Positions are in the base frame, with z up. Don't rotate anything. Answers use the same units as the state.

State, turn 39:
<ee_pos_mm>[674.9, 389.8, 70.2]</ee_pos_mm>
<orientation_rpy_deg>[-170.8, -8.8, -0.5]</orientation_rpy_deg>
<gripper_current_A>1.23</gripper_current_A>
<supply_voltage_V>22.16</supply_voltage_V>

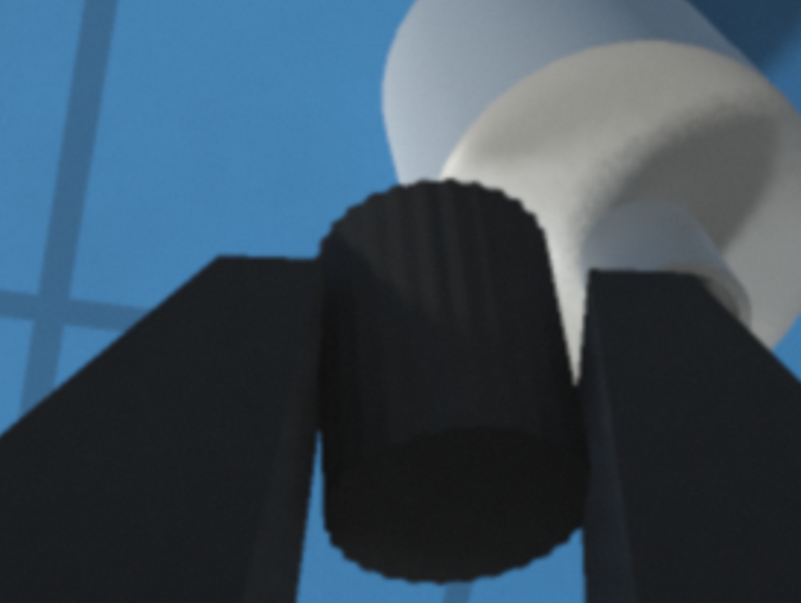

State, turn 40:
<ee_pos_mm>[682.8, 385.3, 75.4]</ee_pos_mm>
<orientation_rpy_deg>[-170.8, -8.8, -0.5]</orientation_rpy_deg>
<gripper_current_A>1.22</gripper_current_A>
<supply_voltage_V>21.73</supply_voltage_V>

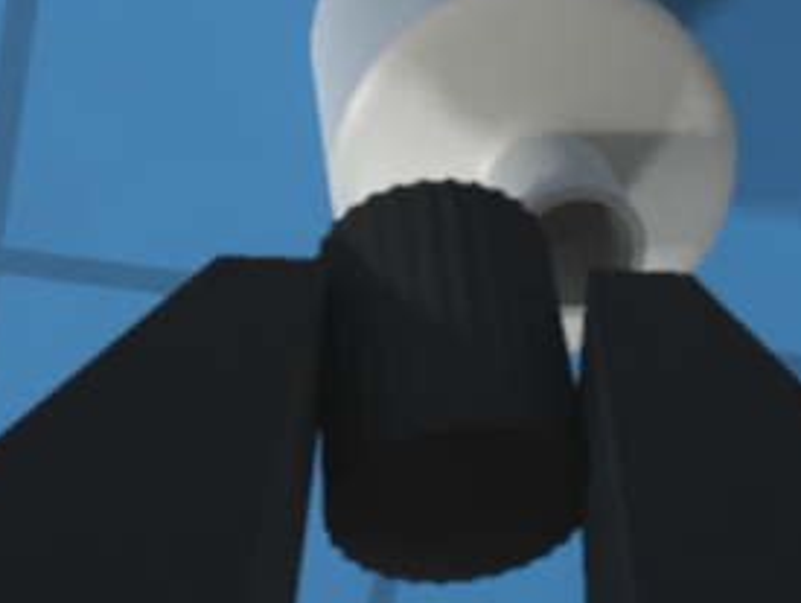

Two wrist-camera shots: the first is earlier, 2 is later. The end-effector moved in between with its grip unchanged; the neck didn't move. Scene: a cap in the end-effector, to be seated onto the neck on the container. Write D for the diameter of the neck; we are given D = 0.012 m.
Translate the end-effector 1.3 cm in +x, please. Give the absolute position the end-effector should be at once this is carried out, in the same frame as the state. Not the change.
[695.8, 385.3, 75.4]

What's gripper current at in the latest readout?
1.22 A

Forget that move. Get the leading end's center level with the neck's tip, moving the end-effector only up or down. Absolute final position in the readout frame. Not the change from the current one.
[682.8, 385.3, 66.9]

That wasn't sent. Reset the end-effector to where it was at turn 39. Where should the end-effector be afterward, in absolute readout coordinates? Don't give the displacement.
[674.9, 389.8, 70.2]
